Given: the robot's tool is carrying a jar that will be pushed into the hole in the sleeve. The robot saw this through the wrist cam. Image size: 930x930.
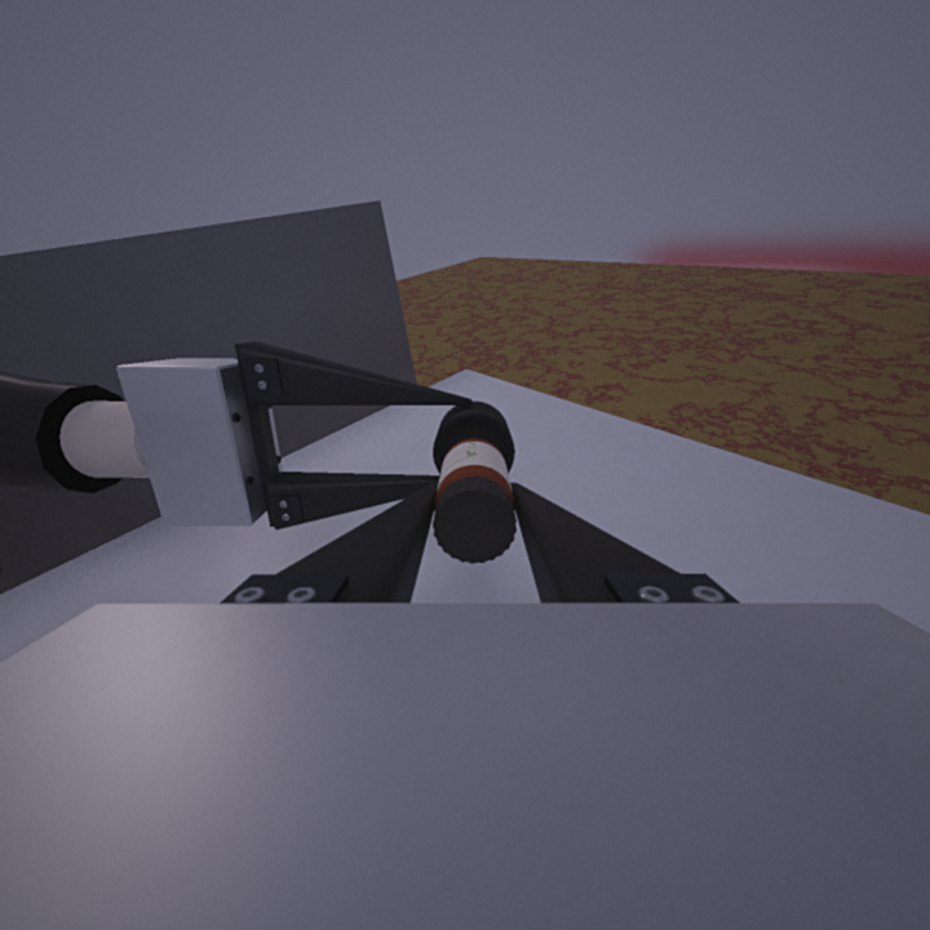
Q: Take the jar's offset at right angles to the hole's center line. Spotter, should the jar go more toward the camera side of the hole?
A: Yes

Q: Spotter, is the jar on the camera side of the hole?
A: No

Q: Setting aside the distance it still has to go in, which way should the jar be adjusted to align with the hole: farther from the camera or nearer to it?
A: Nearer
